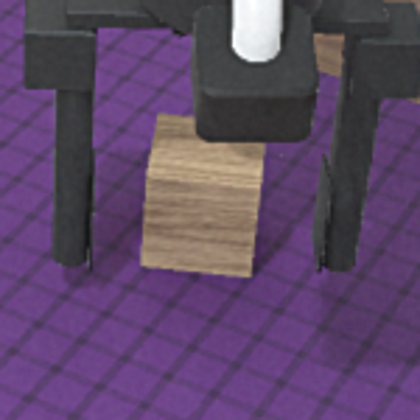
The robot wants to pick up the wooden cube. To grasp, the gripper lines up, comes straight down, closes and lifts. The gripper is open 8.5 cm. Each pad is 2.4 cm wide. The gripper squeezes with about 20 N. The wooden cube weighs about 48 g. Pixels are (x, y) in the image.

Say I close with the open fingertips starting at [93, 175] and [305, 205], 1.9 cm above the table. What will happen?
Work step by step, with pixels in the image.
Way in: clear.
The fingers overlap it by 2.4 cm from their tips.
Width at the pads: 4.3 cm
Once gripped, the pads press on it head-on.
Weight: about 48 g
Center of mass: [203, 195], 0.6 cm horizontally from the middle of where it's gripped
The pads can hold that.
Answer: It's held firmly, and lifts cleanly.
